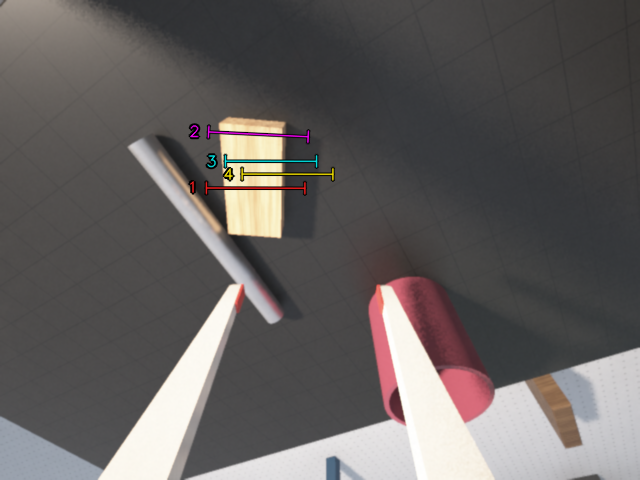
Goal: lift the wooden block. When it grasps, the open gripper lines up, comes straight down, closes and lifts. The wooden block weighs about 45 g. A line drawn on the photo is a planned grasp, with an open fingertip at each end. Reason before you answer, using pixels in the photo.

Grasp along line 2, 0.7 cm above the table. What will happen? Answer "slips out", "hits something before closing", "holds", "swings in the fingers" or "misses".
Open fingertips: (208, 131) and (308, 136)
Way in: clear.
The fingers overlap it by 1.5 cm from their tips.
Width at the pads: 4.1 cm
Once gripped, the pads press on it head-on.
Weight: about 45 g
Center of mass: (255, 180), 3.3 cm horizontally from the middle of where it's gripped
The pads can hold that.
Answer: holds
